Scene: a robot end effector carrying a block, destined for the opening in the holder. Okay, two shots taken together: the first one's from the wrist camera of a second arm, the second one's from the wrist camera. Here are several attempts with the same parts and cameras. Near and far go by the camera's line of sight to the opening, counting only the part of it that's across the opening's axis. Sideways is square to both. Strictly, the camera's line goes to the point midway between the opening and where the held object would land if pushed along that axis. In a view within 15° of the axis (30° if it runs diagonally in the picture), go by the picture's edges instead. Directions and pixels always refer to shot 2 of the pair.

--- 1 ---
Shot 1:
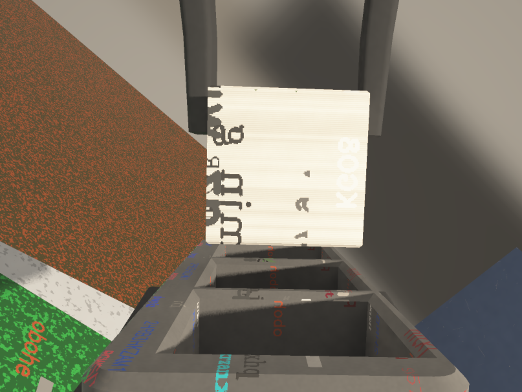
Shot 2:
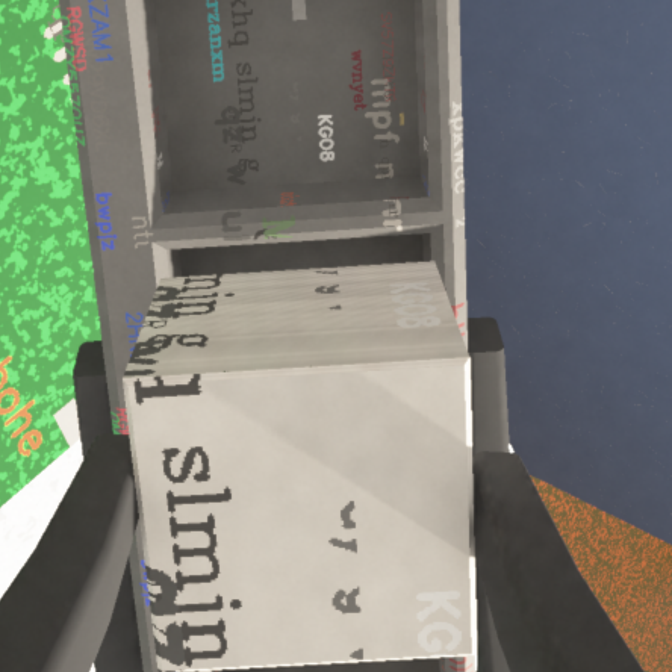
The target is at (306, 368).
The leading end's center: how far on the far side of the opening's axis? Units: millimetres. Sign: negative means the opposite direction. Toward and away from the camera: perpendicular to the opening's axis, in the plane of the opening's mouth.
-0.1
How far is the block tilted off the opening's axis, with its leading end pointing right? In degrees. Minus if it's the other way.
0
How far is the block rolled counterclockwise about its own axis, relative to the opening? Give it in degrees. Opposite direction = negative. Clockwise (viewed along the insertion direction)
0
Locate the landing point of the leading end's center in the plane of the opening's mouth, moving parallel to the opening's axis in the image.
(306, 367)

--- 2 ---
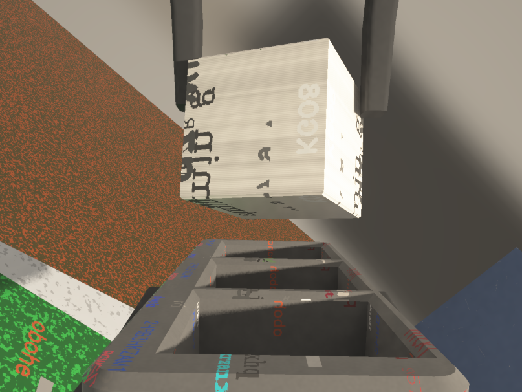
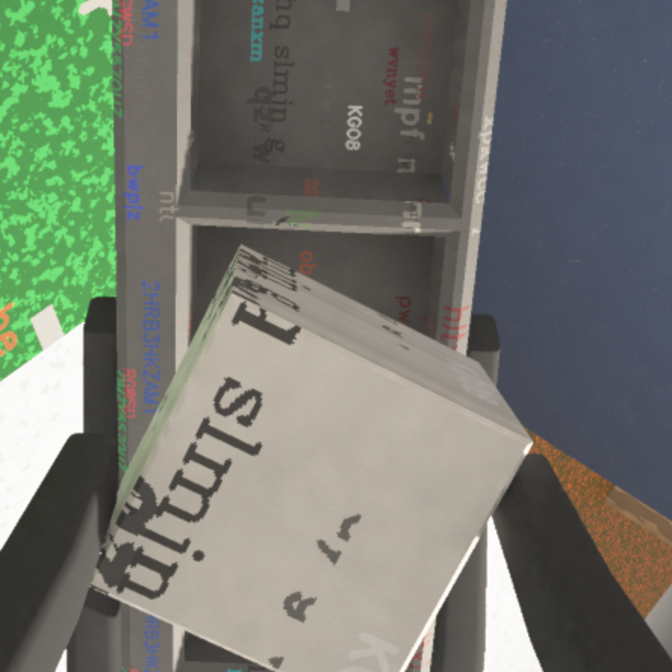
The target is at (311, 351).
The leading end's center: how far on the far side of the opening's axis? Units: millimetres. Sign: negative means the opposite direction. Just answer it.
2.2
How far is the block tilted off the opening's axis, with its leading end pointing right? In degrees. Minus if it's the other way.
-2
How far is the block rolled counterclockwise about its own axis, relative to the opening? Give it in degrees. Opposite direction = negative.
-24
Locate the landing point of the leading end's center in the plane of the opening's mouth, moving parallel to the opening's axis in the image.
(301, 362)

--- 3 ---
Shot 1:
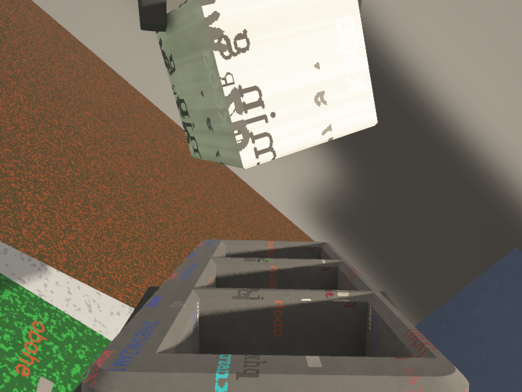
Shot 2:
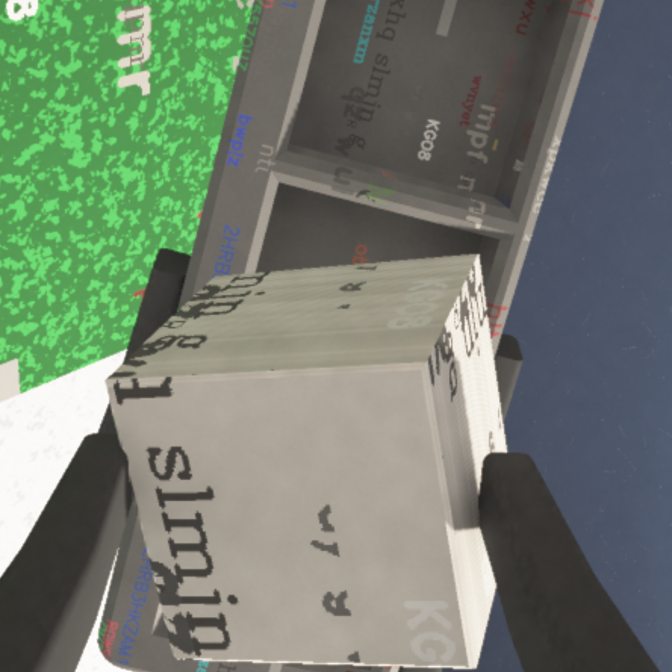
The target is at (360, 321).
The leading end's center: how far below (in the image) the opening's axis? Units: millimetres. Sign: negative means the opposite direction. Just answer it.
1.2
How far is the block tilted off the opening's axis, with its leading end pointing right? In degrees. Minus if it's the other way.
18
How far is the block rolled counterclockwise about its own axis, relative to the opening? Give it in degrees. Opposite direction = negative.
24
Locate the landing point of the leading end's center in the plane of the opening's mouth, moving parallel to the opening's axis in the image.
(349, 327)

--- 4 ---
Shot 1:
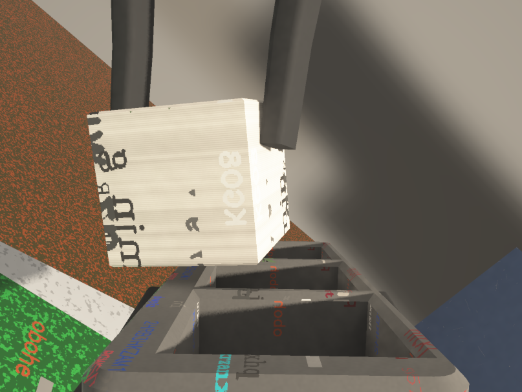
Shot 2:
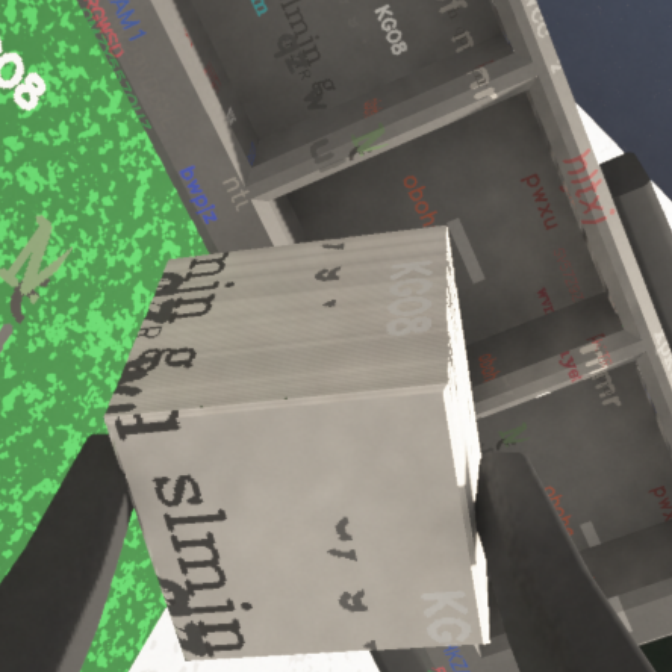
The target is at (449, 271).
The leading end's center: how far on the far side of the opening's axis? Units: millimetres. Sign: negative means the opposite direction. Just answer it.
10.4
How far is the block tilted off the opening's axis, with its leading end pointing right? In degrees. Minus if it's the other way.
4
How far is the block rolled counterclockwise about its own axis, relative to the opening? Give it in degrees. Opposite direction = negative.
-15
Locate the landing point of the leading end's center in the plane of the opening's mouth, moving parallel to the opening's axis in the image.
(331, 336)

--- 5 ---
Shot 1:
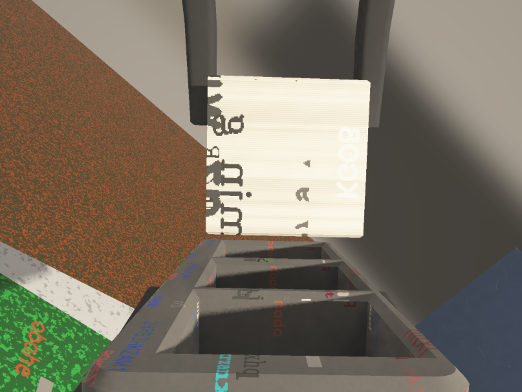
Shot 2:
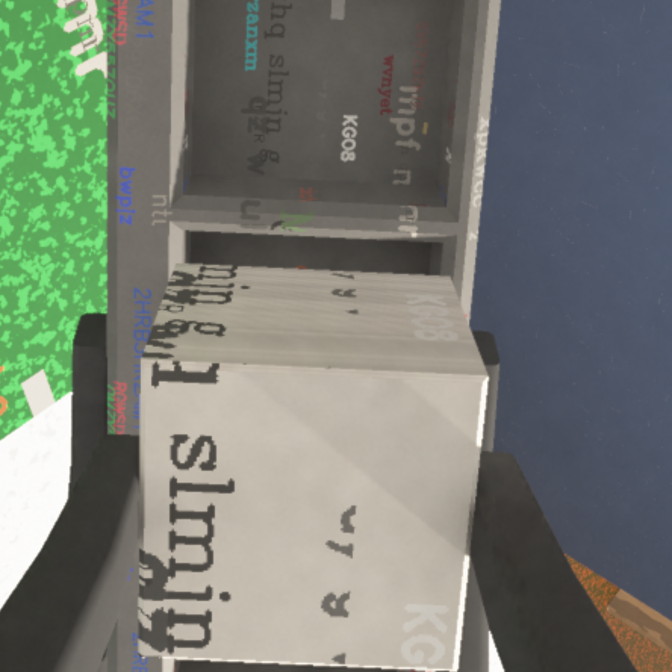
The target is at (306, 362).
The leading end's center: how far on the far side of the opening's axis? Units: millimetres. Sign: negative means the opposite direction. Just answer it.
0.0
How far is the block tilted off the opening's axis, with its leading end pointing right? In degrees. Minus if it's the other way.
0
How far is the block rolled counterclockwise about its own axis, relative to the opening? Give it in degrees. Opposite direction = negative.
0
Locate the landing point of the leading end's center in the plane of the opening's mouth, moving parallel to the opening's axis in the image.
(306, 362)

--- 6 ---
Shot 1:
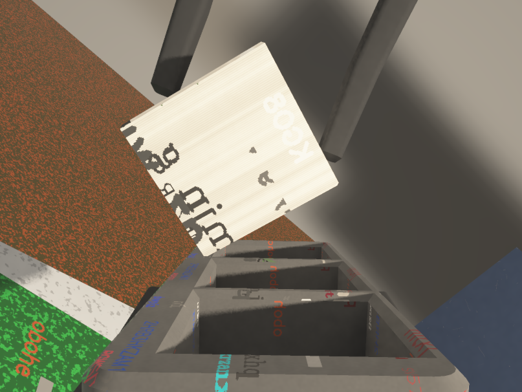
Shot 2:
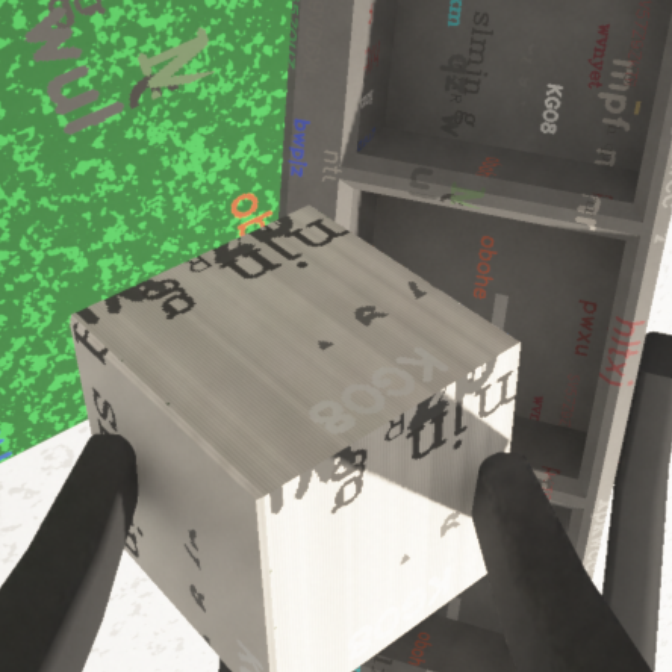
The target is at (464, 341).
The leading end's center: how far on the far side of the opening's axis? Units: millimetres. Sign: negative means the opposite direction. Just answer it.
-1.2
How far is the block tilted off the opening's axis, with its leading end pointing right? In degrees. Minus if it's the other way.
25
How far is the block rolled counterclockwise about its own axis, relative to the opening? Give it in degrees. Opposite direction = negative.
-2
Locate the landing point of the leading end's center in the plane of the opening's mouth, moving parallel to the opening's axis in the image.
(441, 321)
